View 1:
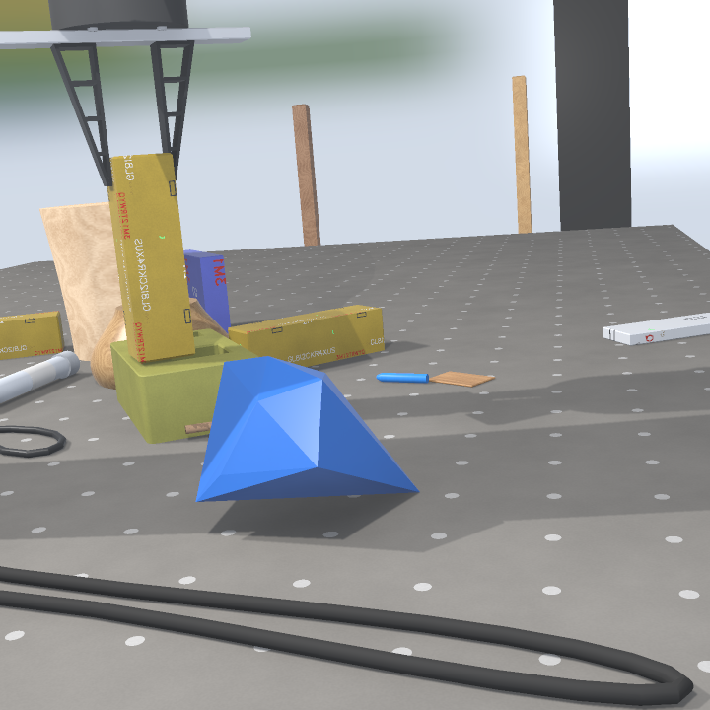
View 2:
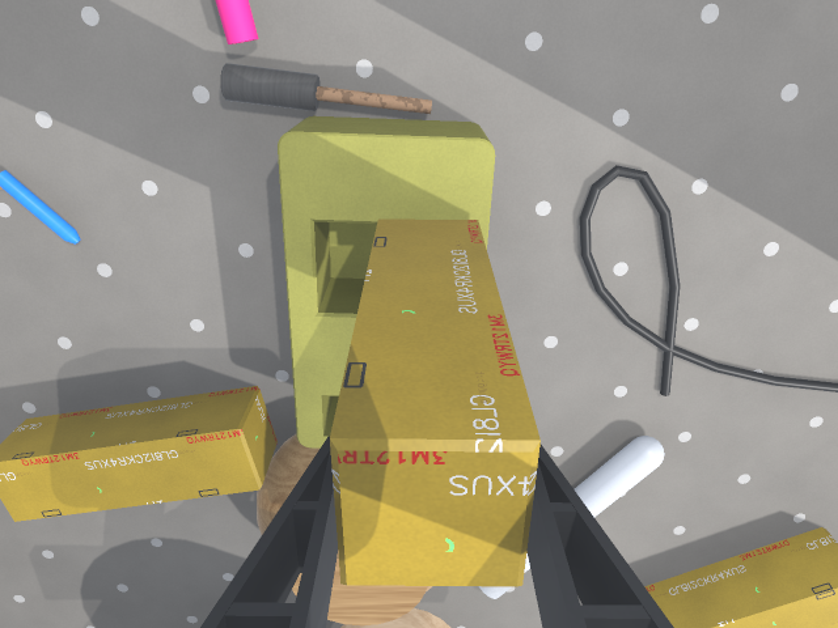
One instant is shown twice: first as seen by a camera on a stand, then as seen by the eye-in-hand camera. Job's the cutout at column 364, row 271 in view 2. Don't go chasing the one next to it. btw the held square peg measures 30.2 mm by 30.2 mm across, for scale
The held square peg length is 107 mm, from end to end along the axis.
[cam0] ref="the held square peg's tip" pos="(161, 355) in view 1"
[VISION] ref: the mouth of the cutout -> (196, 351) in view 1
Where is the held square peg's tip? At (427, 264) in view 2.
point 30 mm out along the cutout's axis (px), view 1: (190, 298)
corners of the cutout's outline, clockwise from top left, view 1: (163, 351), (217, 343), (231, 352), (174, 360)
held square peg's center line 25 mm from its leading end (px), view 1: (156, 310)
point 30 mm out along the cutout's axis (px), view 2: (354, 311)
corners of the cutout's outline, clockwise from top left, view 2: (313, 222), (414, 226), (411, 316), (317, 313)
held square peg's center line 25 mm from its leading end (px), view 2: (428, 298)
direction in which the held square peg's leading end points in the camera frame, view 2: [0.00, -0.45, 0.90]
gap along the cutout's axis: 1 mm
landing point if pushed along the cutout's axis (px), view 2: (427, 263)
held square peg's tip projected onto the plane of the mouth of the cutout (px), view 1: (162, 358)
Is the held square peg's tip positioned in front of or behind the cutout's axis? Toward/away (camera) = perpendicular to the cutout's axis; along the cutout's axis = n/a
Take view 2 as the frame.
in front
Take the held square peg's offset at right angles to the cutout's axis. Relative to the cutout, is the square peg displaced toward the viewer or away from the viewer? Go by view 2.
Toward the viewer
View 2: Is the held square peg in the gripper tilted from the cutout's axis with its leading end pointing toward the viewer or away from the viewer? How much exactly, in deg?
1 deg toward
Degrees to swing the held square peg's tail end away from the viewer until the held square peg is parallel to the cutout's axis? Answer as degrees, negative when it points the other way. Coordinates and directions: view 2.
-1
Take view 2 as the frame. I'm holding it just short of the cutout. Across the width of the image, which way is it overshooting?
To the right.
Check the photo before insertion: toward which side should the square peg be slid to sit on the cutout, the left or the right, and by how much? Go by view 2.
The left, 20 mm
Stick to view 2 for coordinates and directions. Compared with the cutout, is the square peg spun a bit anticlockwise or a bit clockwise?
anticlockwise
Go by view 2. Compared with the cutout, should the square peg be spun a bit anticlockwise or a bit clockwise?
clockwise
